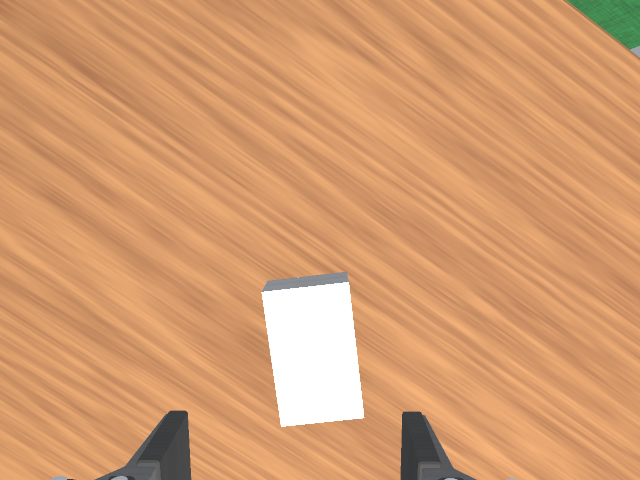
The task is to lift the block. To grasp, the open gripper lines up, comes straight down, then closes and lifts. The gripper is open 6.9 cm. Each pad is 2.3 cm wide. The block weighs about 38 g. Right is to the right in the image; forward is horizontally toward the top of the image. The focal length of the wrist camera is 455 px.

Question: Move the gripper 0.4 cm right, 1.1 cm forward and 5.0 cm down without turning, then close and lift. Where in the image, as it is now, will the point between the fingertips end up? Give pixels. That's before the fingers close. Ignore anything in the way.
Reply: (312, 353)

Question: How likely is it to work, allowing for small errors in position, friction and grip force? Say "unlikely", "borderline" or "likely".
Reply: borderline

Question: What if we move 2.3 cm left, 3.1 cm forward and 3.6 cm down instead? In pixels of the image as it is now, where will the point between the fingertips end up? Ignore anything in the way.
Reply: (241, 319)

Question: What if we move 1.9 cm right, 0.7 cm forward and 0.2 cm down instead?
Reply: (353, 425)
